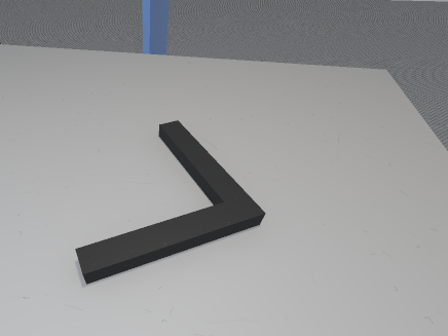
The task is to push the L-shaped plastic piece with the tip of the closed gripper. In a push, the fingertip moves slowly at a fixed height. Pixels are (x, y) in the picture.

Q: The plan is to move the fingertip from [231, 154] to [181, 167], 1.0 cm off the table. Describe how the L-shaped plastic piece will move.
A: It slides, and turns counterclockwise by about 15° (seen from above).
